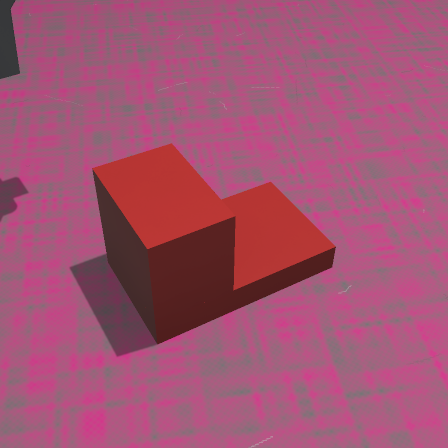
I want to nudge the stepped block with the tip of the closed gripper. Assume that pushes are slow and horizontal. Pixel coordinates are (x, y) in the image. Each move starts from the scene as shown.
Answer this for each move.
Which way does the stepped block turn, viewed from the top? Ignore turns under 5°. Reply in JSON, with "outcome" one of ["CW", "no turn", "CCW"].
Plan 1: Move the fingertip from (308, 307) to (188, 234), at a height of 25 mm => {"outcome": "CW"}
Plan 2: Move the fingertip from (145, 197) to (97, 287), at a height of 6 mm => {"outcome": "CCW"}
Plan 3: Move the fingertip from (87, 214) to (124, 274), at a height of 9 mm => {"outcome": "CCW"}
